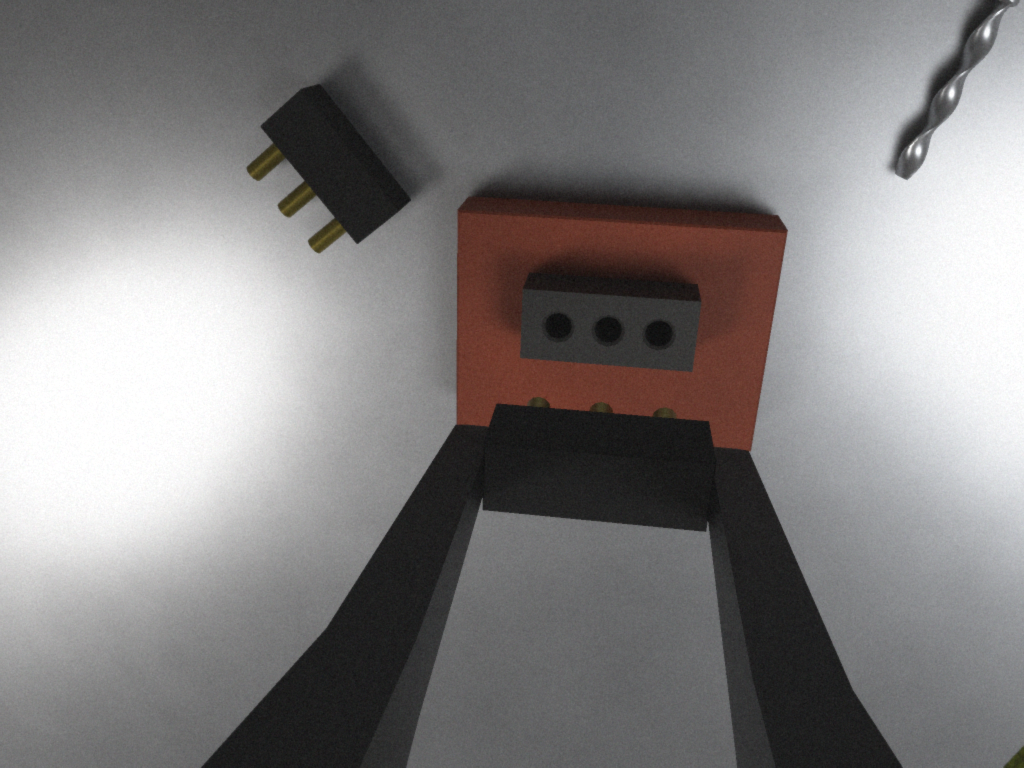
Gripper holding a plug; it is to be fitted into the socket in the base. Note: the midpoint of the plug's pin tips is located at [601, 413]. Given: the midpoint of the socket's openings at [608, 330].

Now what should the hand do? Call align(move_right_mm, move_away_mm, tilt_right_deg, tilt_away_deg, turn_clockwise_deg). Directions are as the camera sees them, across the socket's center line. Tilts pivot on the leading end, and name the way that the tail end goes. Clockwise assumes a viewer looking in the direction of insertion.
align(0.0, 0.0, 0, 0, 0)
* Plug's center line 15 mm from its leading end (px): [598, 450]
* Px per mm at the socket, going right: 4.2
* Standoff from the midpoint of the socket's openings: 45.0 mm
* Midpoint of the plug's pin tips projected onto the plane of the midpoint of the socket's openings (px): [608, 330]
